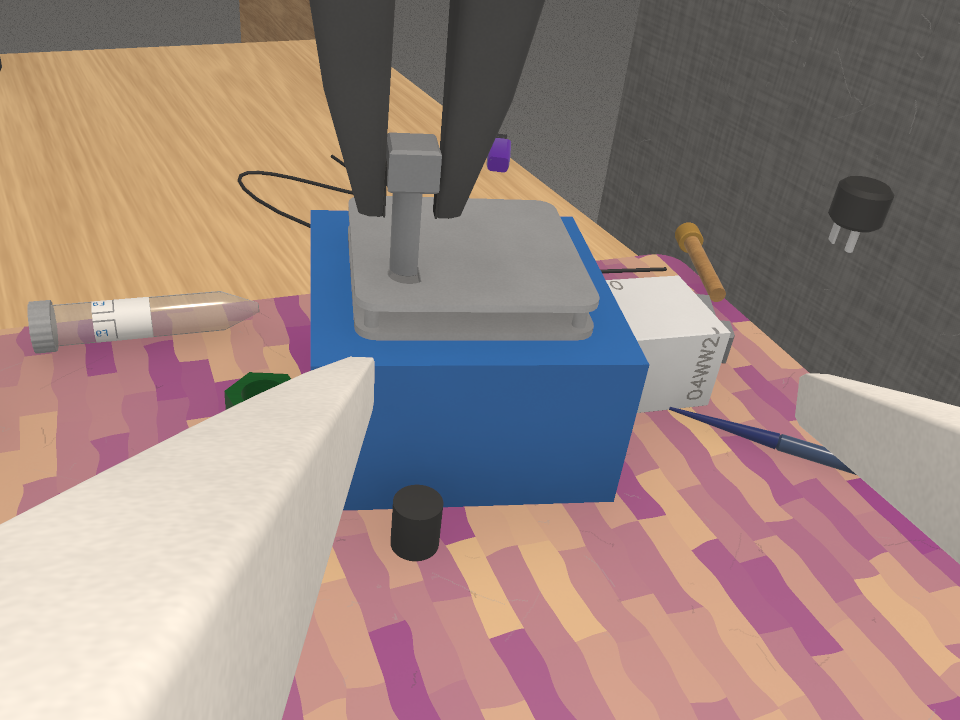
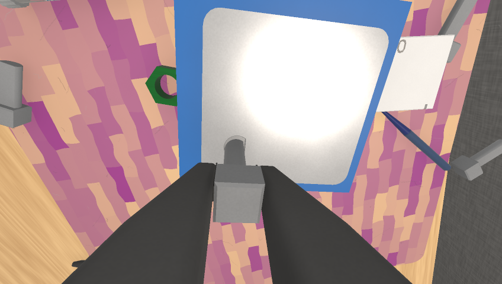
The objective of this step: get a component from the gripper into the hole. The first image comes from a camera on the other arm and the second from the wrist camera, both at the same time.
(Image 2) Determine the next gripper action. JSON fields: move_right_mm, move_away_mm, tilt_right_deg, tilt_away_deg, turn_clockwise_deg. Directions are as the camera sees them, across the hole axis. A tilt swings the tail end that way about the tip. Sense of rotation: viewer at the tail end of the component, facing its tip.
{"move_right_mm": 0.5, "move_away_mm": 0.1, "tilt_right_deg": 0, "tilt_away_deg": 0, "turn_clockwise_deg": 0}
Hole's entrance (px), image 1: (407, 273)
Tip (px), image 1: (406, 268)
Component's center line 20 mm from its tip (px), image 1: (409, 213)
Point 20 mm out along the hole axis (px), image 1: (410, 219)
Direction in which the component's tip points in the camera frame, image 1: [-0.10, 0.81, 0.58]
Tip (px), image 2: (235, 149)
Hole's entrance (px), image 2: (236, 147)
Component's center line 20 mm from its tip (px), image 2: (236, 168)
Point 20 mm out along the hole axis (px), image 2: (237, 166)
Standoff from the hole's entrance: 2.1 mm
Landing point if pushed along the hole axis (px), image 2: (235, 147)
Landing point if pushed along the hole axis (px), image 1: (405, 273)
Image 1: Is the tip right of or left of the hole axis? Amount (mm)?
0.5 mm left
